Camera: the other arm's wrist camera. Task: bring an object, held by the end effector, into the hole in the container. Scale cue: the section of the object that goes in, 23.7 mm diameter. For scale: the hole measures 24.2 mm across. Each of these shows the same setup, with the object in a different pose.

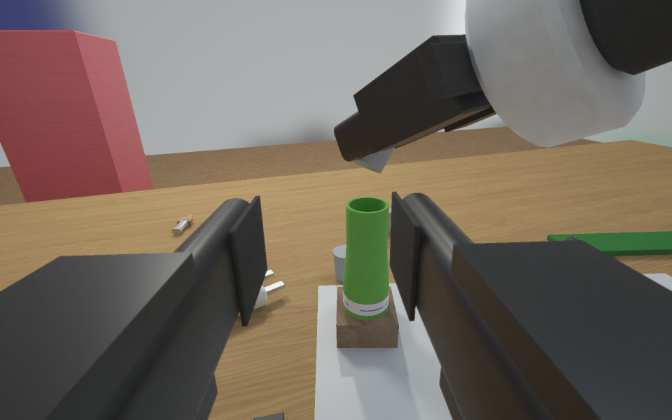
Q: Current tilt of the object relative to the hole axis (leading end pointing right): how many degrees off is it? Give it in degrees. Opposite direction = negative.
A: -25

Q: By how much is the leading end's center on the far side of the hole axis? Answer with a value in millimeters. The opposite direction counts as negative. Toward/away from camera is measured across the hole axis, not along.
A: -1.8
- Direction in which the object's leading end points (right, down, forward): [-0.43, 0.90, 0.02]
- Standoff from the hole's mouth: 27.0 mm

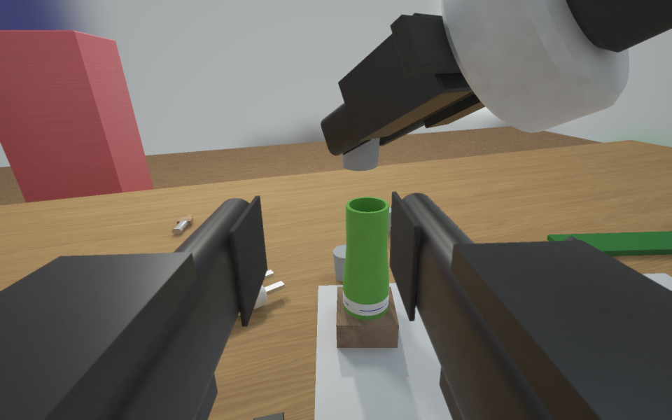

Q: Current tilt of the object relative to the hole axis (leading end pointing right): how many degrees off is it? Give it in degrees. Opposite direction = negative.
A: 1

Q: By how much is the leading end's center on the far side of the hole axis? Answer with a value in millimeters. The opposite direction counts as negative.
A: 0.0
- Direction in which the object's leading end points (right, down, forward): [0.05, 0.89, 0.45]
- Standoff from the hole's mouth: 26.7 mm

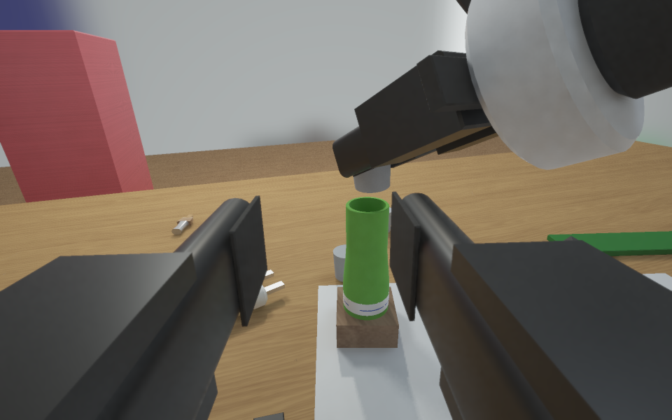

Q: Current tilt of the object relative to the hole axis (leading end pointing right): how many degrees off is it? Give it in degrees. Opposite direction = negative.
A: 5

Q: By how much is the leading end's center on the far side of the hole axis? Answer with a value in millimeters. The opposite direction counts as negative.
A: -2.7
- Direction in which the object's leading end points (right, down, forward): [0.12, 0.88, 0.46]
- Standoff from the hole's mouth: 14.1 mm

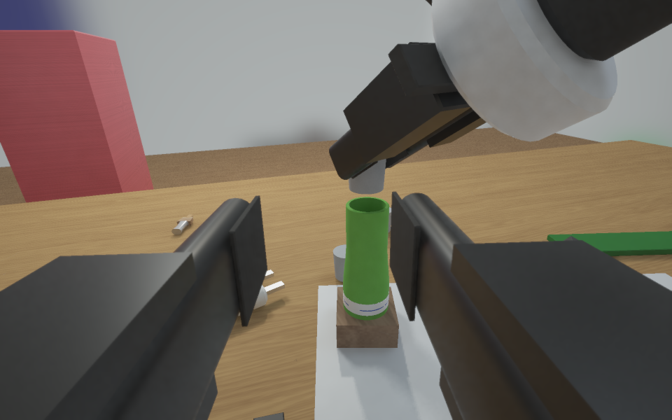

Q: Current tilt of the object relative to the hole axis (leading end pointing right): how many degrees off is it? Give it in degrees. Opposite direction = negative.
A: 1

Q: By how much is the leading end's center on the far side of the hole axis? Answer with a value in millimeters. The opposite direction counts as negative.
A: 1.8
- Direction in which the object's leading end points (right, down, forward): [0.03, 0.91, 0.41]
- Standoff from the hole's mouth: 10.7 mm

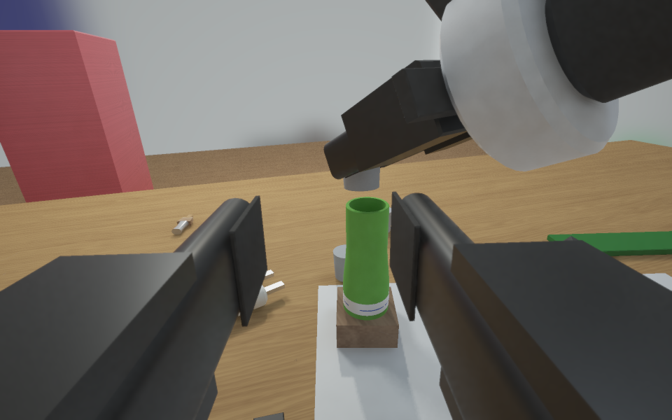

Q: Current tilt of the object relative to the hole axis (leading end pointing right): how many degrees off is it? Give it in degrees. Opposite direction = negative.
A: 2

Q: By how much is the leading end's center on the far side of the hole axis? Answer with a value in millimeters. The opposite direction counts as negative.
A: -2.9
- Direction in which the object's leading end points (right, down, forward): [0.05, 0.95, 0.30]
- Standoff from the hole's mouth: 13.1 mm

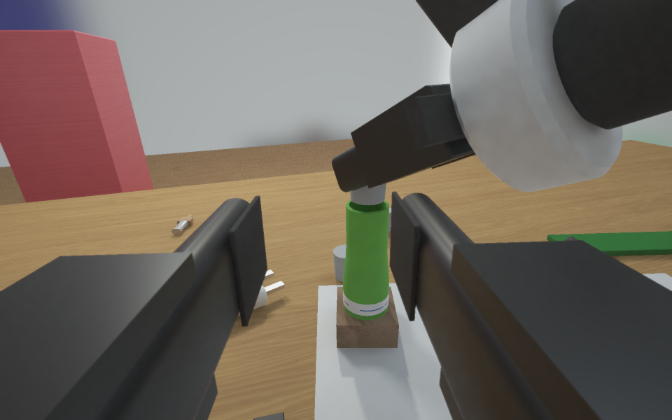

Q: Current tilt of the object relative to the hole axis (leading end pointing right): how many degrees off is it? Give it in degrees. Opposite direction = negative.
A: 0

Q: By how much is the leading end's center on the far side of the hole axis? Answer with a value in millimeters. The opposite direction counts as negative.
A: 0.0
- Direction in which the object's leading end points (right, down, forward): [0.02, 0.92, 0.40]
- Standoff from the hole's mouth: 4.1 mm

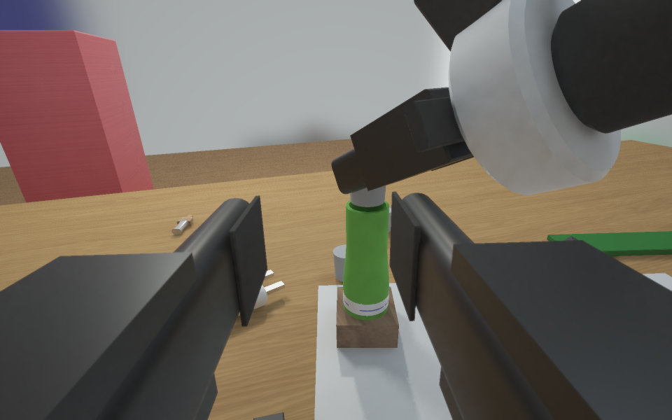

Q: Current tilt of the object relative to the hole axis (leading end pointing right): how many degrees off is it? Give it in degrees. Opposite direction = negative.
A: 1

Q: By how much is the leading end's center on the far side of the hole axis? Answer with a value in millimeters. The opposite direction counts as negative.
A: 0.0
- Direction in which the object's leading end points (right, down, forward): [0.03, 0.92, 0.40]
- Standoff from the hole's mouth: 2.9 mm

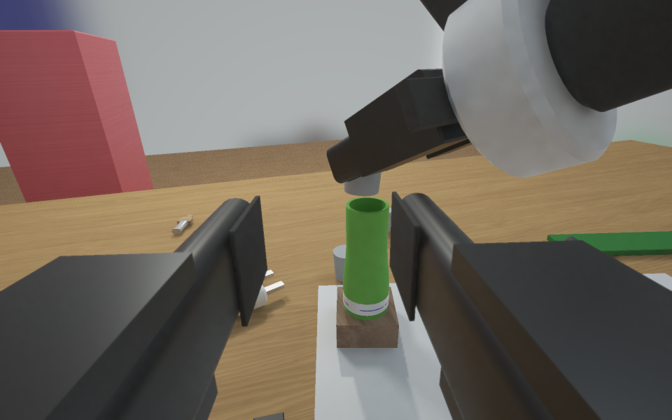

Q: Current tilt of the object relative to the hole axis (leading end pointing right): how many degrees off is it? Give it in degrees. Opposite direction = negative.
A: -3

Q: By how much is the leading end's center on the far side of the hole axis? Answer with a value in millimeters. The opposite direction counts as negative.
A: -0.4
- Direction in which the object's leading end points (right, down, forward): [-0.03, 0.94, 0.35]
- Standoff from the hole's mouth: 9.6 mm
